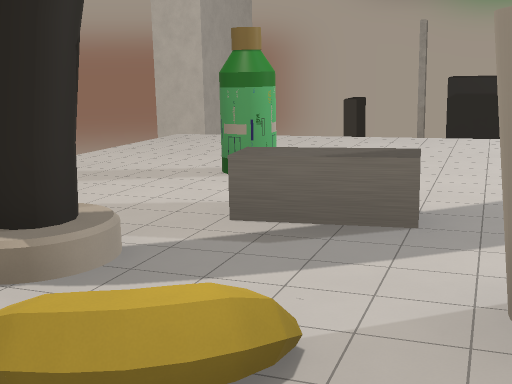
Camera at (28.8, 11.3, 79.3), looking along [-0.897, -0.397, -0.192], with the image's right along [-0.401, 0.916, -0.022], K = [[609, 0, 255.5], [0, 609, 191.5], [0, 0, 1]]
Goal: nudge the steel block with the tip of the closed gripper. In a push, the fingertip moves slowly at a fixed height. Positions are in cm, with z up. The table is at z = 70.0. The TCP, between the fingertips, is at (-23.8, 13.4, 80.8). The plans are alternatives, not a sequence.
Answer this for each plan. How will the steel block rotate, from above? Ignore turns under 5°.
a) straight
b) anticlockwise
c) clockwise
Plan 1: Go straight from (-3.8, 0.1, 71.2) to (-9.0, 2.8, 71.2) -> b
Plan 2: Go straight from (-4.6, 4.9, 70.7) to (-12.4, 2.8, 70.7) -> b
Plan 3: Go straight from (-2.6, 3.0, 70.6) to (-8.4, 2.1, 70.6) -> b
